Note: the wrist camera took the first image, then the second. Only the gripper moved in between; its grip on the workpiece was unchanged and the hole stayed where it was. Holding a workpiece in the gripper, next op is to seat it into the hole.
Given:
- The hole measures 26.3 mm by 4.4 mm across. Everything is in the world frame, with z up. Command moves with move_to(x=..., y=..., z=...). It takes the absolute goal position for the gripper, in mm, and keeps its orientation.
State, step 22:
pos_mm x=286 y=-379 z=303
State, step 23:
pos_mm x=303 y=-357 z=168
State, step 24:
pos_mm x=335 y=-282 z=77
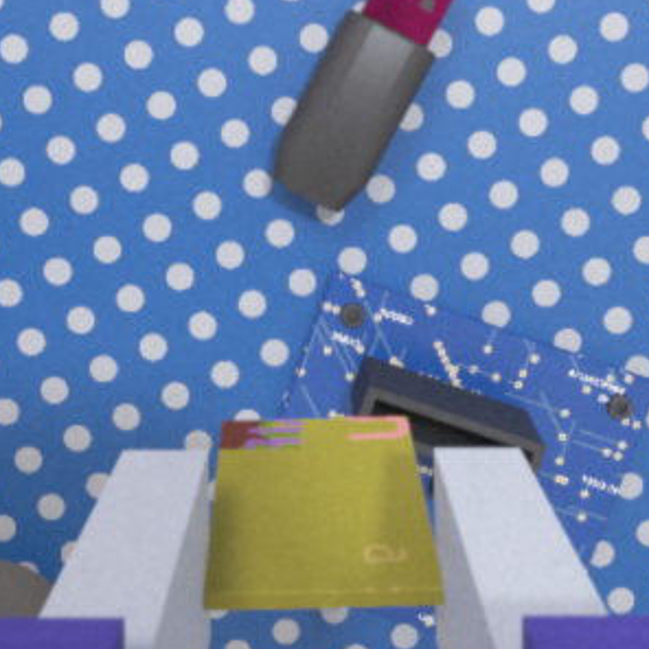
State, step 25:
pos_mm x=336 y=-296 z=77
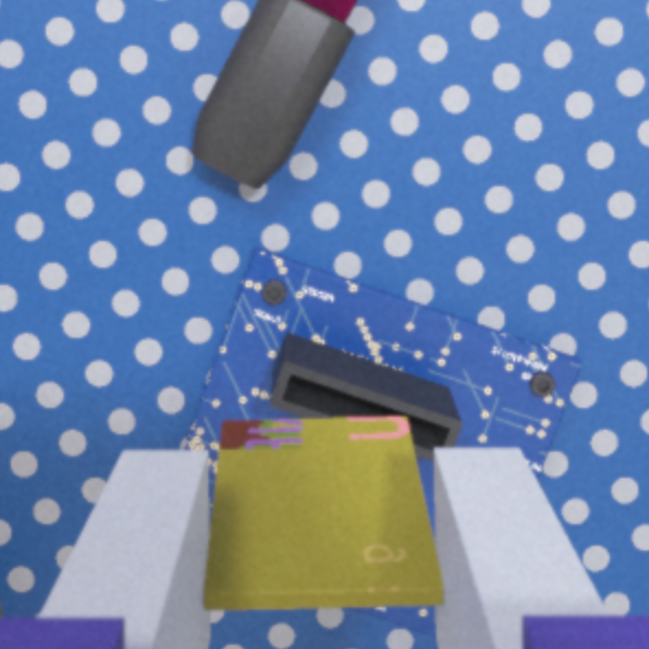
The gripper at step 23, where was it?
x=303 y=-357 z=168
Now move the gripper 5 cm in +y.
move_to(x=336, y=-246, z=77)
